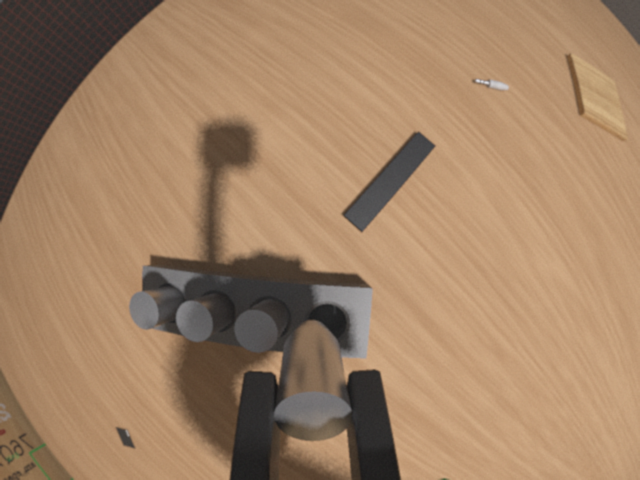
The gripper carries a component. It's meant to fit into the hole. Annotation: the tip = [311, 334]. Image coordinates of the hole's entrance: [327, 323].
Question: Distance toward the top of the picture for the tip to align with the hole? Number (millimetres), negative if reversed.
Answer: -6

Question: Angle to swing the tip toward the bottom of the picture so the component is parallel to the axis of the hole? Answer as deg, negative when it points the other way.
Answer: 14.2

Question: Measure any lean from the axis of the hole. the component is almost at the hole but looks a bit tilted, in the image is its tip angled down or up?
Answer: its tip is angled up.

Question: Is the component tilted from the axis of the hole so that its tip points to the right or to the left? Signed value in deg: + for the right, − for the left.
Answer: -4.9

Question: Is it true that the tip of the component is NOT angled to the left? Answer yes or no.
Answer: no
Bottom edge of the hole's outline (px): [327, 342]
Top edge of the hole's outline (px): [327, 304]
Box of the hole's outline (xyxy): [307, 304, 346, 342]
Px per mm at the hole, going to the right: 1.6
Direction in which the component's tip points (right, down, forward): [-0.05, -0.16, 0.99]
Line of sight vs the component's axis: 30.6°
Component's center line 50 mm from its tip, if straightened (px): [297, 381]
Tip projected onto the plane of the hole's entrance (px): [317, 313]
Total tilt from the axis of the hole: 15.1°
